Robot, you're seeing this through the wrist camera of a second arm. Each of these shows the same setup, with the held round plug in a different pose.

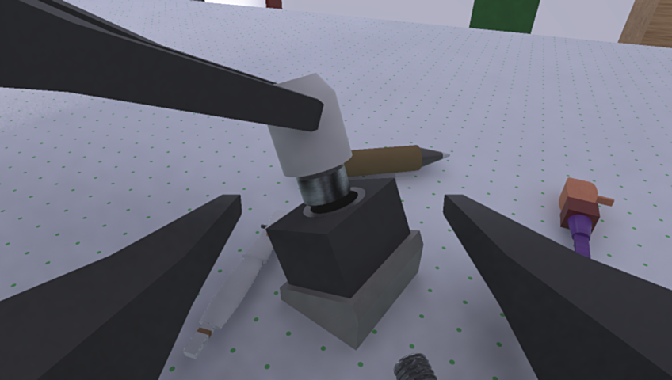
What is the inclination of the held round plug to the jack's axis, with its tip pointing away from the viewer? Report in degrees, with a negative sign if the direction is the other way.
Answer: -0.1

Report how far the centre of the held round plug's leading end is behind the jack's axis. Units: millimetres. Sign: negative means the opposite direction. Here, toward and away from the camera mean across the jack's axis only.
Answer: 0.0
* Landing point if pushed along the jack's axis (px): (329, 203)

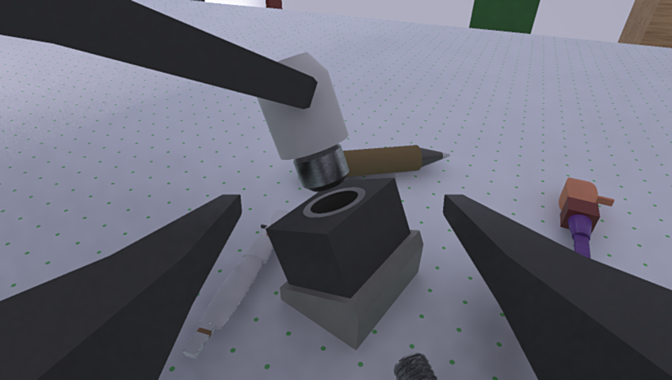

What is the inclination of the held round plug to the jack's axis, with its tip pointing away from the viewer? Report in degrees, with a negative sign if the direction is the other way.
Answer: -0.5

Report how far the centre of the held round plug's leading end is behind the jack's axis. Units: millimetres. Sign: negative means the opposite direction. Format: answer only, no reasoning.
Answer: 0.1
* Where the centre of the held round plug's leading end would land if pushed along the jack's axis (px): (334, 201)

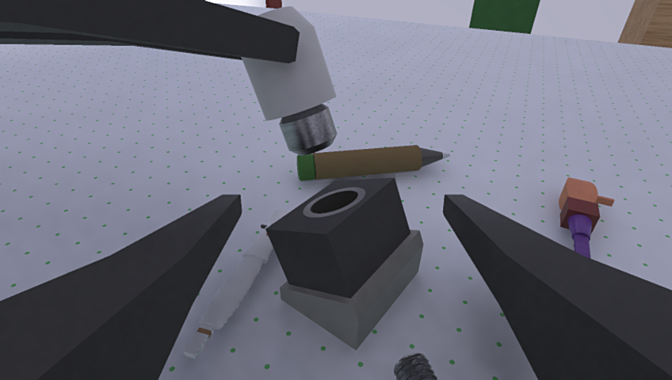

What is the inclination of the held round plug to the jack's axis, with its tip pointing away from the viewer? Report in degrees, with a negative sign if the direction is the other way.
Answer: 0.0

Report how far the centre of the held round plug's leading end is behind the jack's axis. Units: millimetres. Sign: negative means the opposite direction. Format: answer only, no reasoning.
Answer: 0.0
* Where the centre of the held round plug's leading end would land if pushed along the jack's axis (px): (334, 201)
